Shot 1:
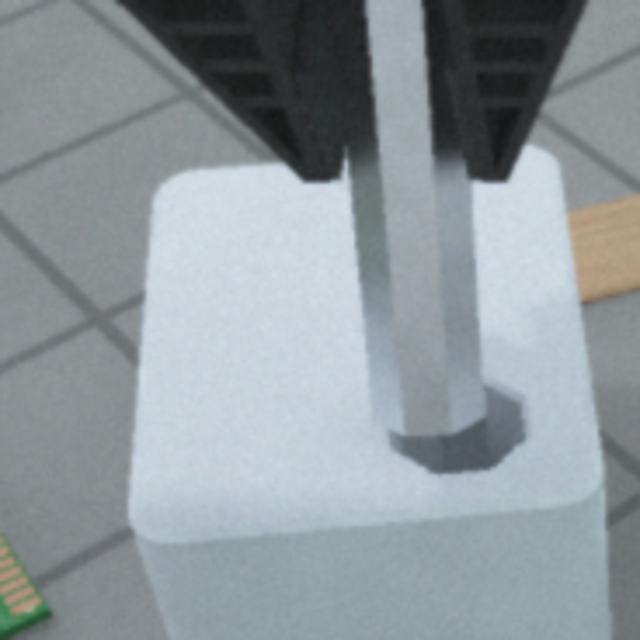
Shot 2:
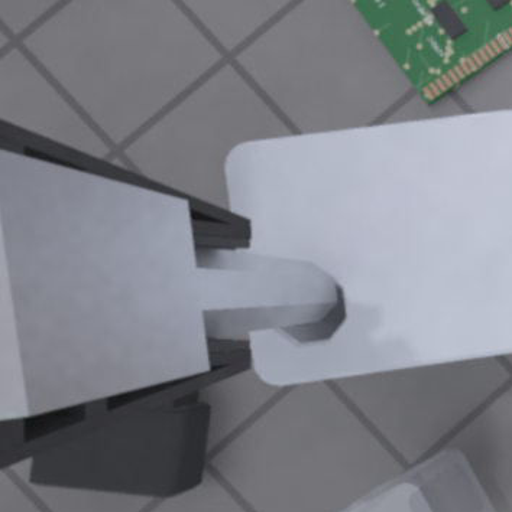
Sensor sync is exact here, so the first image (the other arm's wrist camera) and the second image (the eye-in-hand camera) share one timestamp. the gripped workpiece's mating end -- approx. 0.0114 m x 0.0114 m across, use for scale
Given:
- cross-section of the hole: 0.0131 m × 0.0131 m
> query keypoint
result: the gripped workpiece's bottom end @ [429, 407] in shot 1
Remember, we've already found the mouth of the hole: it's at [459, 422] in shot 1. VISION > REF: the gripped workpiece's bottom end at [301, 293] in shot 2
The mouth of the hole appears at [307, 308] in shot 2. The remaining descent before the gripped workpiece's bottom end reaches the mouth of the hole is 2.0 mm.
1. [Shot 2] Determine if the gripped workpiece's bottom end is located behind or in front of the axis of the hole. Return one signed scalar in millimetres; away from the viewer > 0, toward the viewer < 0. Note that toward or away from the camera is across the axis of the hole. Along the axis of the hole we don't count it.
0
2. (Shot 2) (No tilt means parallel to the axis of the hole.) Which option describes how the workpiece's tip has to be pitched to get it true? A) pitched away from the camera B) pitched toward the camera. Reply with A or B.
B
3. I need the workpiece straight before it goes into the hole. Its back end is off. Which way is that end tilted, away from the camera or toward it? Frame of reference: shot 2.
Toward the camera.
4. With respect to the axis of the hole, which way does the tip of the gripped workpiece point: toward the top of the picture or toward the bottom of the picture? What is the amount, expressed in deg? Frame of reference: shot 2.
1 degree up
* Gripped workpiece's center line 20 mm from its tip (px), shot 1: [415, 226]
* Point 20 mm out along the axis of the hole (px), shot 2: [215, 312]
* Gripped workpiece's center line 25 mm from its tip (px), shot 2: [226, 293]
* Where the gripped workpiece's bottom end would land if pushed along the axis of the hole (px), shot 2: [308, 293]
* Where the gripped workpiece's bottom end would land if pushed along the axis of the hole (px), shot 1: [431, 421]
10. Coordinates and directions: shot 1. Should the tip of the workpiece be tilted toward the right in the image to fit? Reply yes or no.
yes
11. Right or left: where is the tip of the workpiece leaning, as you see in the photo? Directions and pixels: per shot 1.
left
